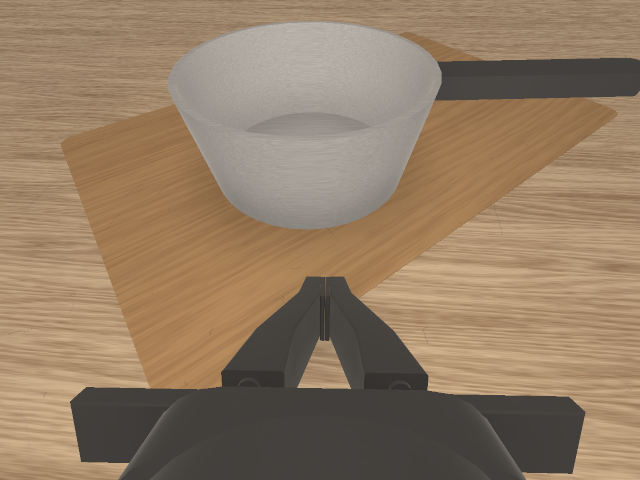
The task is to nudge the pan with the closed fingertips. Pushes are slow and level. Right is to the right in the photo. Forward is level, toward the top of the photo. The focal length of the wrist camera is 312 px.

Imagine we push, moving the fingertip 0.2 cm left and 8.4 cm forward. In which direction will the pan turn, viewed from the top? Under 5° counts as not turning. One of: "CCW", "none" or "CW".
none

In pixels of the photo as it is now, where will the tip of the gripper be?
(320, 185)

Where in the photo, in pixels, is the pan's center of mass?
(318, 130)

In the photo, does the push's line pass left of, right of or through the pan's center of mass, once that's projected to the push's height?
Through it

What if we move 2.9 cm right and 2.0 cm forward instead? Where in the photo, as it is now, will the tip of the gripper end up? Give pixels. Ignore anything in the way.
(378, 263)

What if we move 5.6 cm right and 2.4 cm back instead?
(449, 343)
